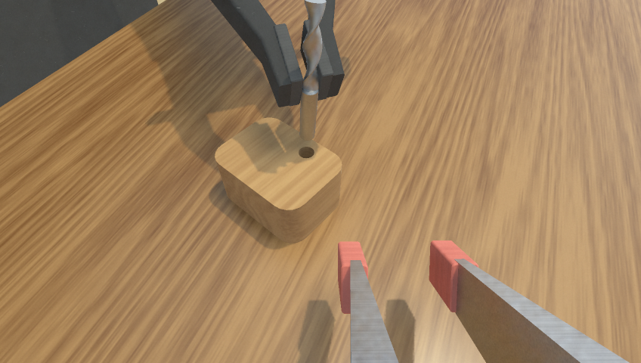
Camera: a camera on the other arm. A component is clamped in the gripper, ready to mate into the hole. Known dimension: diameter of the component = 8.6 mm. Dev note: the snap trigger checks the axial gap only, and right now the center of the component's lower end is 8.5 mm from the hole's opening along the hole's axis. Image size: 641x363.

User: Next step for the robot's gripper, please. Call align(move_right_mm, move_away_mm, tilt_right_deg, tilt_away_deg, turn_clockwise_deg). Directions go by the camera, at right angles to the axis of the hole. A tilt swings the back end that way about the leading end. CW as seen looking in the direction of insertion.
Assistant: align(-0.8, -4.8, -4, 7, 0)
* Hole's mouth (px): (306, 152)
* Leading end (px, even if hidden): (307, 135)
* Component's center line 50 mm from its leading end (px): (311, 62)
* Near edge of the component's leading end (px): (307, 140)
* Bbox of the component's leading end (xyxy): [300, 131, 313, 140]
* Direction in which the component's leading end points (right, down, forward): [-0.07, 0.54, 0.84]
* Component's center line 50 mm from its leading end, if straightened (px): (304, 54)
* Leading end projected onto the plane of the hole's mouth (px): (307, 146)
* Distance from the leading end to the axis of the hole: 4.8 mm
